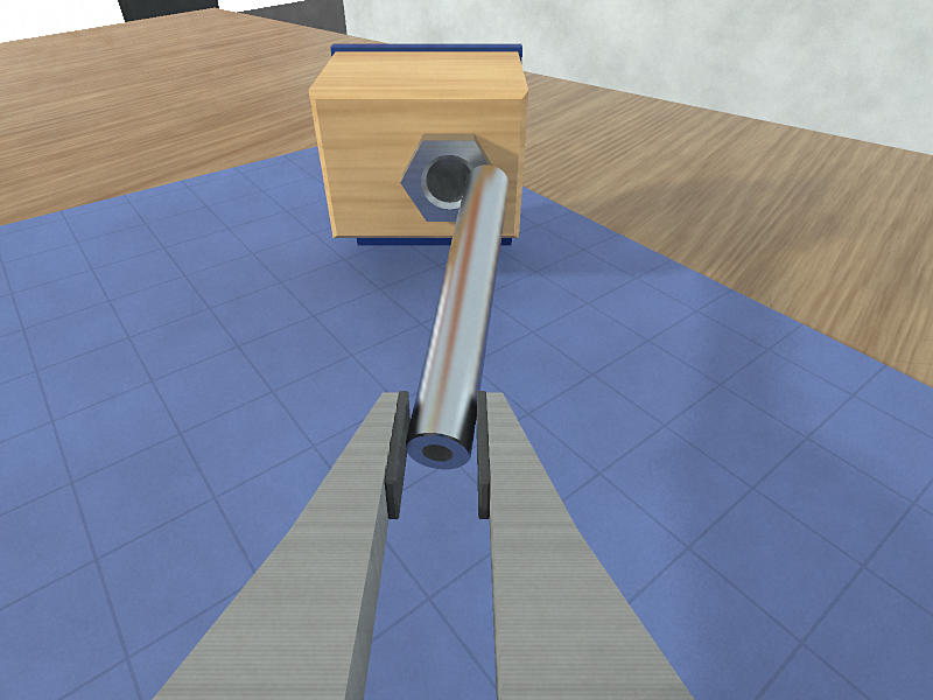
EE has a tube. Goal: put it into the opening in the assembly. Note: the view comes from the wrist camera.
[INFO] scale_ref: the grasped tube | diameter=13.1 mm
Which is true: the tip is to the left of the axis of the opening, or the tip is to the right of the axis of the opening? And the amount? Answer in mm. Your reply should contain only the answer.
Right, 11.5 mm
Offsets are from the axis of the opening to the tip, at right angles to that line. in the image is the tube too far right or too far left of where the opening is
too far right
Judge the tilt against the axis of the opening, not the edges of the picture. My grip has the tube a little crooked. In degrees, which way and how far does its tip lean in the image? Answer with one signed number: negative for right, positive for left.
-7°
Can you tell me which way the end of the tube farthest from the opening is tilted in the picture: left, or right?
Left
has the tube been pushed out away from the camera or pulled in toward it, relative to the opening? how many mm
pulled in toward the camera, 1.2 mm
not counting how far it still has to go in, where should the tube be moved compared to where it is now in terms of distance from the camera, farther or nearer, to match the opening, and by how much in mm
farther, 1.2 mm
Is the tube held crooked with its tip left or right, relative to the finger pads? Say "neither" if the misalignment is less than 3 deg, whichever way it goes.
Right
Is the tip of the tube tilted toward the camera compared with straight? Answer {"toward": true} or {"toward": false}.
{"toward": true}
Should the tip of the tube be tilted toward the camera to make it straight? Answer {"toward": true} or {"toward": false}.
{"toward": false}
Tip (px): (487, 184)
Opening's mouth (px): (449, 183)
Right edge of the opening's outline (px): (472, 182)
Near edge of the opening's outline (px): (448, 160)
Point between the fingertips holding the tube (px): (443, 408)
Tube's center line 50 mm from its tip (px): (465, 299)
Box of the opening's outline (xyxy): [425, 160, 472, 204]
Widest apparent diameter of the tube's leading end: 44 px
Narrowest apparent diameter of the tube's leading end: 38 px
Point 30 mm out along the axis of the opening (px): (446, 230)
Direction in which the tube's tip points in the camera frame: [0.13, -0.75, 0.65]
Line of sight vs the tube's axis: 33 deg
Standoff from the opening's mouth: 4.2 mm
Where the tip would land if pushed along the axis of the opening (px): (486, 178)
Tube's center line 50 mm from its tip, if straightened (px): (493, 275)
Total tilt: 12 deg
